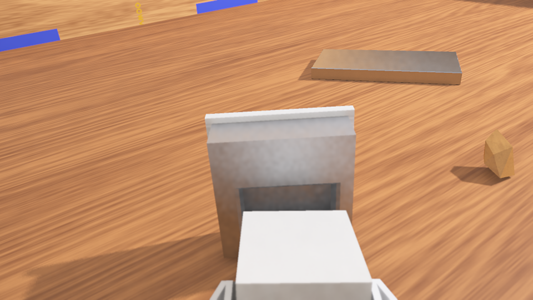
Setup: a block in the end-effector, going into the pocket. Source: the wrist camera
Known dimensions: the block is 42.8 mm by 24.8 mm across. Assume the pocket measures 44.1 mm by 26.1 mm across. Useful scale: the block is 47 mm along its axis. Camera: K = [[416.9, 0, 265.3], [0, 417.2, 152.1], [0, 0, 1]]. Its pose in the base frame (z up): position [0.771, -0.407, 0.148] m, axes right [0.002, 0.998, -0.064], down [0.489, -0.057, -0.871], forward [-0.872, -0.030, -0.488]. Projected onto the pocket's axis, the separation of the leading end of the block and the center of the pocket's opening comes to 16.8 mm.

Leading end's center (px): (294, 236)
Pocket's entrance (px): (288, 211)
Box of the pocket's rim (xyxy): [238, 185, 336, 236]
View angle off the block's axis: 31.9°
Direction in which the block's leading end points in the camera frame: [0.00, -0.35, 0.94]
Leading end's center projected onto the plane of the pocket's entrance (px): (292, 212)
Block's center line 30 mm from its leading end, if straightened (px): (299, 291)
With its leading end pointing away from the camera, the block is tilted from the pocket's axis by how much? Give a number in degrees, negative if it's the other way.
9.0
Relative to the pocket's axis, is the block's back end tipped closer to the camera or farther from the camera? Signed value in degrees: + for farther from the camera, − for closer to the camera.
-9.0
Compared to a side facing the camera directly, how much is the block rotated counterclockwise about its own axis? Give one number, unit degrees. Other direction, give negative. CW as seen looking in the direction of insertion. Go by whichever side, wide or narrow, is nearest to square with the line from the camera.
-6.4
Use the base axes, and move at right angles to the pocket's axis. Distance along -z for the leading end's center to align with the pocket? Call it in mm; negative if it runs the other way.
-1
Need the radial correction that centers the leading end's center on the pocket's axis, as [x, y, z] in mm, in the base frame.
[0.0, -1.6, 0.7]
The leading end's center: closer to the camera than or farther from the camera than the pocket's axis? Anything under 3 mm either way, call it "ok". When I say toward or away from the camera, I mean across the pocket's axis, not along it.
ok
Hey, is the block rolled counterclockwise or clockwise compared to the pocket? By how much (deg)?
Clockwise, 2.9°
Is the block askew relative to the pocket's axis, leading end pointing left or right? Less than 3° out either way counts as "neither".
neither
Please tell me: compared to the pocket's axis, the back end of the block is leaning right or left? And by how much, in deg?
Right, 0.7°
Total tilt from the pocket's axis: 9.0°
